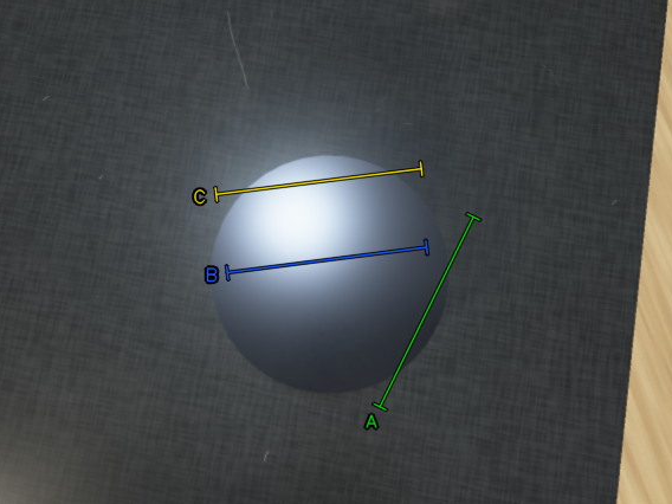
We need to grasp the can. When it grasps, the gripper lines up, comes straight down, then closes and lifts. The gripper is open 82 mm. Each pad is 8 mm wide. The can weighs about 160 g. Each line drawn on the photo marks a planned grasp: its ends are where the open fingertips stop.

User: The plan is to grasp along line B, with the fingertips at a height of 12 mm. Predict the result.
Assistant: A finger hits the can on the way in.
